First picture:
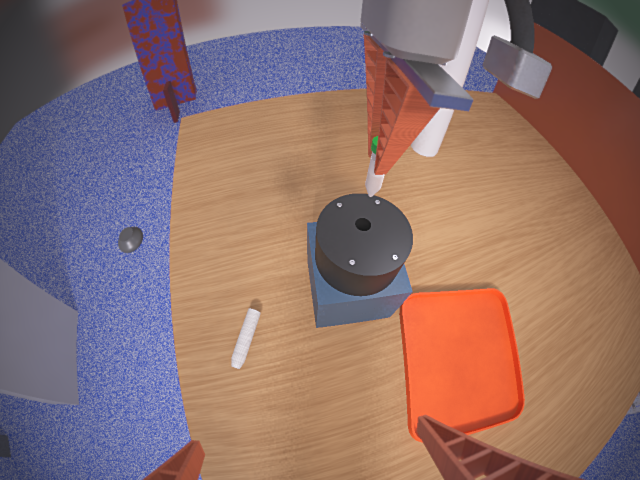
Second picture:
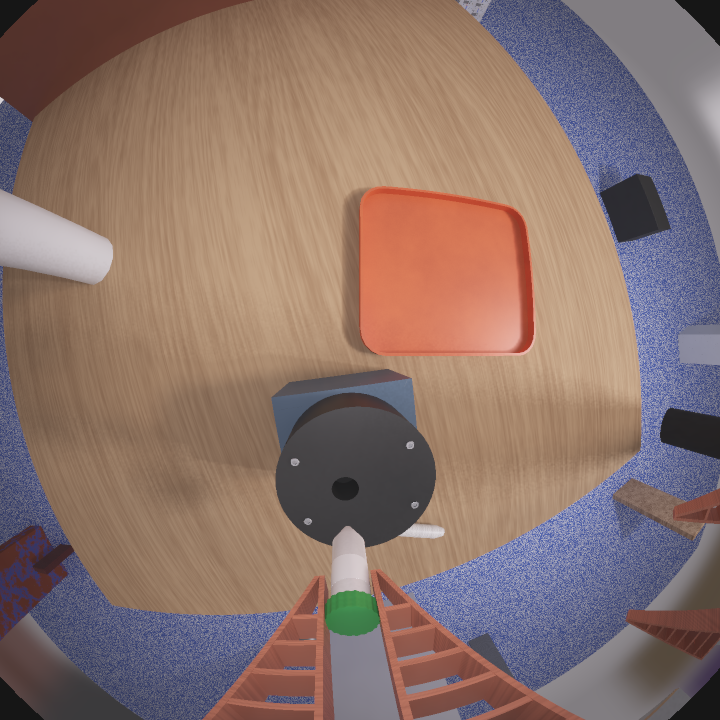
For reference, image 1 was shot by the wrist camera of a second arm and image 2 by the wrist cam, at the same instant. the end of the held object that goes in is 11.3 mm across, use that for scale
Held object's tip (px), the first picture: (370, 195)
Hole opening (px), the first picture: (363, 224)
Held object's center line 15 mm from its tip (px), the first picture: (374, 180)
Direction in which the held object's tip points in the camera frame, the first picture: [-0.04, 0.57, 0.82]
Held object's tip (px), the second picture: (347, 528)
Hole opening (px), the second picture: (345, 489)
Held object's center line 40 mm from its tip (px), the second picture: (351, 604)
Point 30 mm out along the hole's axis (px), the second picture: (349, 522)
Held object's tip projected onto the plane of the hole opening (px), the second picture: (343, 489)
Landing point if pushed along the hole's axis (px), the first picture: (362, 223)

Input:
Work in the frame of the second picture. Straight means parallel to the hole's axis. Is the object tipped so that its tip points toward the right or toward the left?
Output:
Its tip points toward the right.

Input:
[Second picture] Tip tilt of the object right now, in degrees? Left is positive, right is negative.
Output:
-2°
